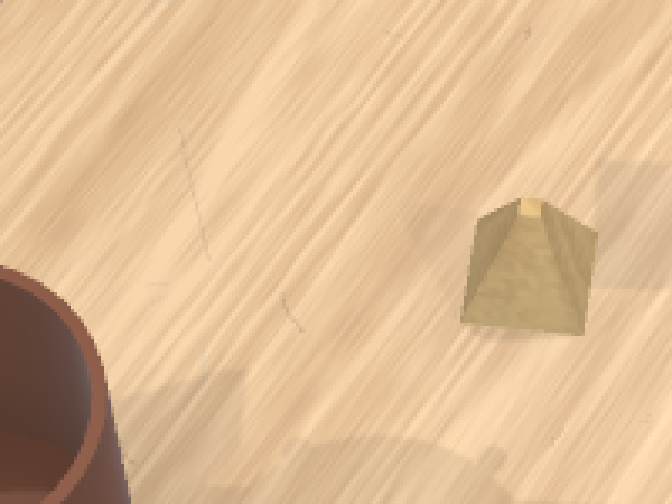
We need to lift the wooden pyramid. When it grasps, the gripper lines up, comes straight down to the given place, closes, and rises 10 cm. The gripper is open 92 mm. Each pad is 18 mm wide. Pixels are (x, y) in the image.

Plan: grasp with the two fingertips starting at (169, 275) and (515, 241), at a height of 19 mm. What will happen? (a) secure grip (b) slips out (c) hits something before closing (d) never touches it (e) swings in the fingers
c
